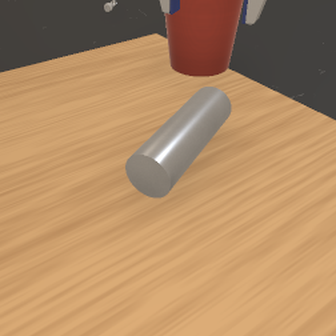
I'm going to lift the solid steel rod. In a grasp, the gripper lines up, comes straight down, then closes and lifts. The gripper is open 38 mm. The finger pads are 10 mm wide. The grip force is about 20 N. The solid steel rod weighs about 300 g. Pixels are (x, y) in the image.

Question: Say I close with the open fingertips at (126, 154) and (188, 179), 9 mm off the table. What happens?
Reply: It's held firmly, and lifts cleanly.
